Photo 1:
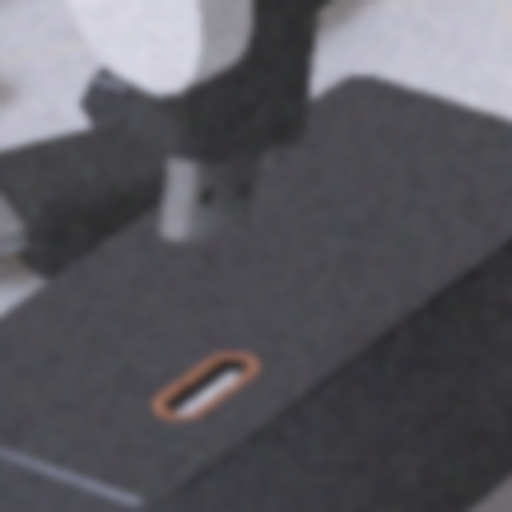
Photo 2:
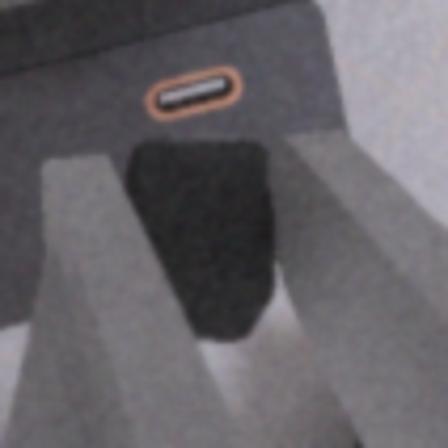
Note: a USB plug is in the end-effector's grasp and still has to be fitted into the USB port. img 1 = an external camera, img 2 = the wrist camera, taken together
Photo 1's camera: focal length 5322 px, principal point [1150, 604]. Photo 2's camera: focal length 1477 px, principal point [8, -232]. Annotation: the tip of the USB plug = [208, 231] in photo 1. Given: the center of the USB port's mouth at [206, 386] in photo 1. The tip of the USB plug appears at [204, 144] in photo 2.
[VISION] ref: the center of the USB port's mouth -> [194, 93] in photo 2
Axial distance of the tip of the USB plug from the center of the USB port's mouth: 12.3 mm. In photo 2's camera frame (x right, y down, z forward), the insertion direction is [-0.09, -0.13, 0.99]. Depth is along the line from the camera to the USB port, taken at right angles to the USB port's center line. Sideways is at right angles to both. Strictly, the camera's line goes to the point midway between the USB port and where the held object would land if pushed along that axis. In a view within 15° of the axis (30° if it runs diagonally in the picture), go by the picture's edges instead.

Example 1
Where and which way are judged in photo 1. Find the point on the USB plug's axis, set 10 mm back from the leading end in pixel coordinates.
[222, 100]

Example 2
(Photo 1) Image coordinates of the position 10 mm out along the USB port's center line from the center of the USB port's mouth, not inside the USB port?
[195, 269]

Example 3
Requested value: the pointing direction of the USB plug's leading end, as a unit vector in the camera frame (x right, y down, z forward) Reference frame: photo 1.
[-0.17, 0.91, 0.37]

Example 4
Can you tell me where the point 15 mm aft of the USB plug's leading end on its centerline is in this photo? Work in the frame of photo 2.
[197, 220]

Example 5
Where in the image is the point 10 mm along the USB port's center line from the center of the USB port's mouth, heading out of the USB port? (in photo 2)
[217, 129]

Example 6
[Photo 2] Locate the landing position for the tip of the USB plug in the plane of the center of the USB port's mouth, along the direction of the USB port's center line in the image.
[176, 98]

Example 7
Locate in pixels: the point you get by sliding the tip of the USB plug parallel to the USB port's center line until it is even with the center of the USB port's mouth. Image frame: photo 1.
[221, 374]

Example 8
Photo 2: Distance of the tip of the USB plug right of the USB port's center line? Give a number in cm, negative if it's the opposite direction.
-0.18

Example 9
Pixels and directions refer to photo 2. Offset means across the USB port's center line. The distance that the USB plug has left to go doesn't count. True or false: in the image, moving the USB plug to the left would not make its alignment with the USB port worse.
False

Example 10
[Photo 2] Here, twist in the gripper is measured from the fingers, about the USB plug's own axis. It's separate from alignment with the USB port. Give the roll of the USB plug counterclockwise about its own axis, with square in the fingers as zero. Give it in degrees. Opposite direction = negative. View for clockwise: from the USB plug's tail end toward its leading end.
+0.4

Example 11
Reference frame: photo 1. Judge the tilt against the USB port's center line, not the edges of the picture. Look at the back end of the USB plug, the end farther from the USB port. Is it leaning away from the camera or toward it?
Away

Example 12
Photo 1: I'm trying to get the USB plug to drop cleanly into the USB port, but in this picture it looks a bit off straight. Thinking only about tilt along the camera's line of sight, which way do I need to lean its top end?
Toward the camera
